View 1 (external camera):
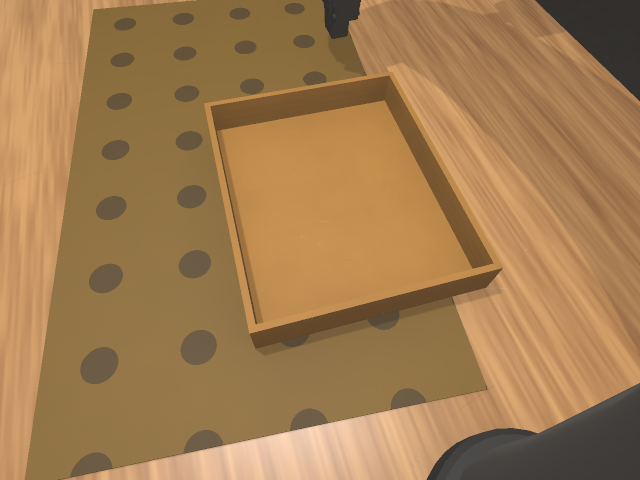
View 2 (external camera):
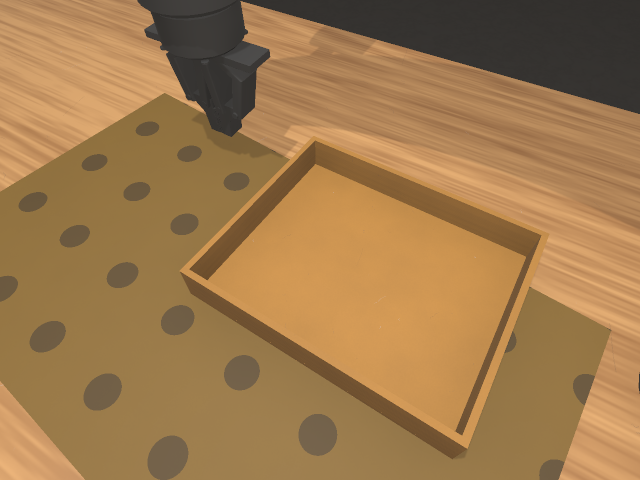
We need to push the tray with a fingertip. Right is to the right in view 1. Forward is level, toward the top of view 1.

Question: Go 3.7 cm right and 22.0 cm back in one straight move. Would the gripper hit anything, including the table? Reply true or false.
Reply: true
